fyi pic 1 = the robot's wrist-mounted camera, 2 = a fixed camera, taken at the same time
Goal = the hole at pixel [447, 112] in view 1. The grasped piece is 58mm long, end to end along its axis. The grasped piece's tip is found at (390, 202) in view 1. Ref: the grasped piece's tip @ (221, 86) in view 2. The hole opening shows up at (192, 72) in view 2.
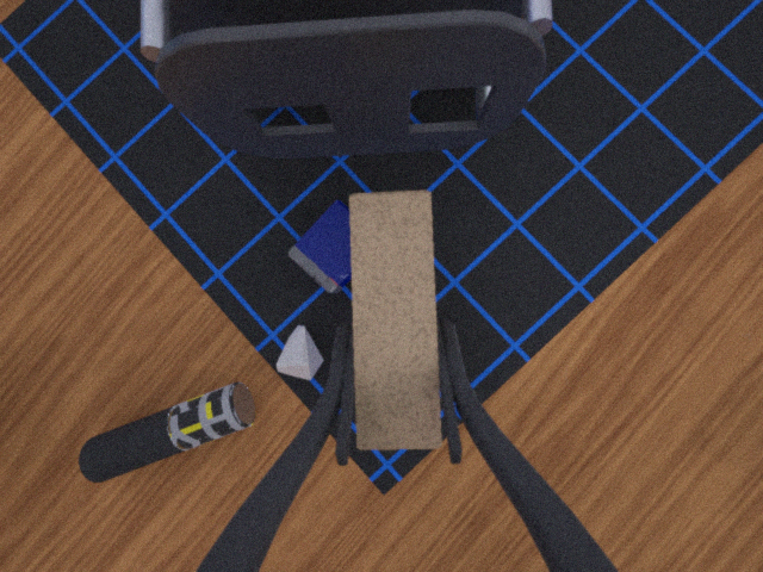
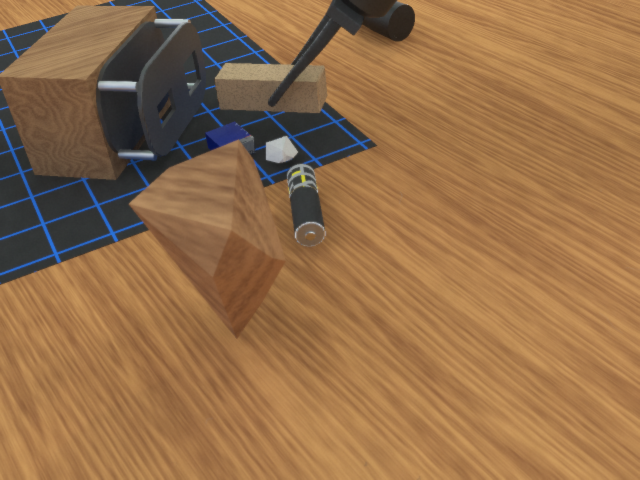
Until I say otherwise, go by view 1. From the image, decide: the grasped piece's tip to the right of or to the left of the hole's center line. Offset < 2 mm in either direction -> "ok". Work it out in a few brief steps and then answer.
Leading end at (390, 202), hole at (447, 112)
Gap along the axis ≈ 22.9 mm
Pushed straight in, it lands at (387, 115)
Its miss has a component of 60.6 px left
Scale that way ≈ 3.93 px/mm
Offset = 60.6 / 3.93 = 15.4 mm
Answer: Left

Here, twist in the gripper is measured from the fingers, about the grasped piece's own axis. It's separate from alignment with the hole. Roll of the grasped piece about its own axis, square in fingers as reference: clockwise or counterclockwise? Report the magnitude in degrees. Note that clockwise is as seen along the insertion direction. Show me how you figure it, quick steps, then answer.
Across its leading end, its midline runs from (357, 204) to (424, 200)
Square in the fingers, that would run from (357, 204) to (424, 200)
So it's rolled about 0°
Answer: 0 degrees

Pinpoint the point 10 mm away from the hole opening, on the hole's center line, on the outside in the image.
(449, 150)

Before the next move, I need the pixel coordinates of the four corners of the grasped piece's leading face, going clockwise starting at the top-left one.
(353, 193), (426, 189), (421, 210), (360, 212)

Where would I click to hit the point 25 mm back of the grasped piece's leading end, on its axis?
(394, 301)

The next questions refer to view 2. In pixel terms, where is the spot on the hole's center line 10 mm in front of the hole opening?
(208, 73)

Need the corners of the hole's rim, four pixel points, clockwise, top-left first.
(195, 49), (201, 79), (190, 95), (183, 64)

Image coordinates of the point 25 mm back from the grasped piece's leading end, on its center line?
(264, 87)

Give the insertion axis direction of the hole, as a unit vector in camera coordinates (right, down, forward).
[-0.97, -0.07, 0.22]

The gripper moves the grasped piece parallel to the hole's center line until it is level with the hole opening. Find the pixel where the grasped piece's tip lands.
(183, 84)

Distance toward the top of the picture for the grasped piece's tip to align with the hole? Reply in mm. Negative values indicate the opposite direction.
7.0

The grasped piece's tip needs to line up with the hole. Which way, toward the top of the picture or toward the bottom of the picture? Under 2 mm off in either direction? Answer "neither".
Up
